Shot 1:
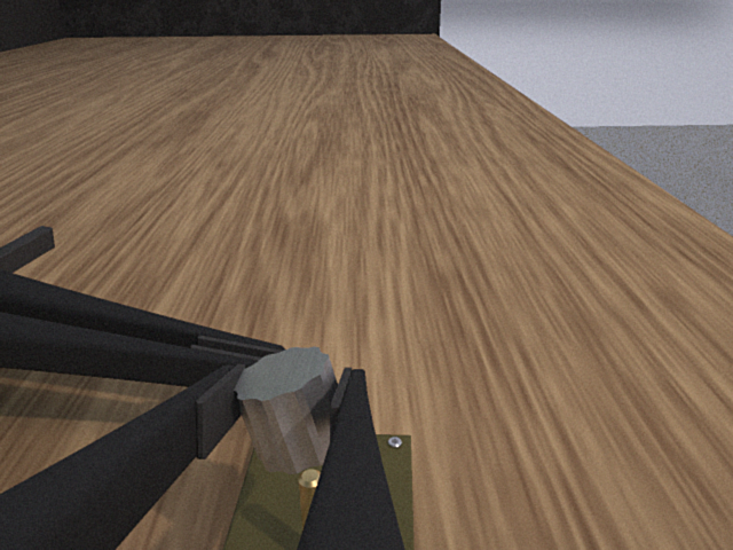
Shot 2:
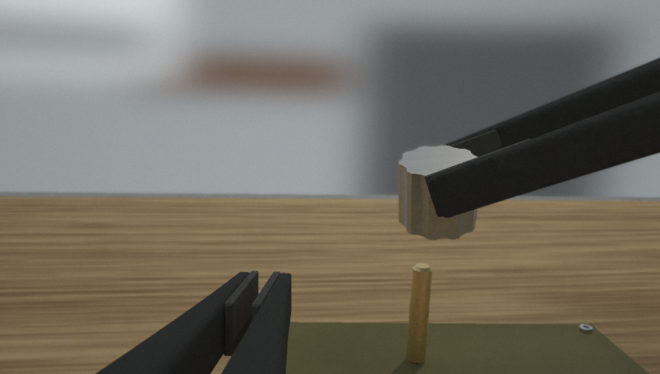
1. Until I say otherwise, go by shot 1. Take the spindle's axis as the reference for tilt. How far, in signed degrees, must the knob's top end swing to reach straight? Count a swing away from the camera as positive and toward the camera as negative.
-9°
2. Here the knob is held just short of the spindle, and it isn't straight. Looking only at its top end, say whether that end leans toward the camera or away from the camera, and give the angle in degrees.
Away from the camera, 9°
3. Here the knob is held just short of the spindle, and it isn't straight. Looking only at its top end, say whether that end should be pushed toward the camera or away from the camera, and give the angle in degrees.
Toward the camera, 9°
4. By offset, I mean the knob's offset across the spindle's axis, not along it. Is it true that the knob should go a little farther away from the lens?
Yes
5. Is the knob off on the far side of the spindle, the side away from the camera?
No
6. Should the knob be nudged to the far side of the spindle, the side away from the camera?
Yes
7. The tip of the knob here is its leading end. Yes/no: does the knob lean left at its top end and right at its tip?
yes
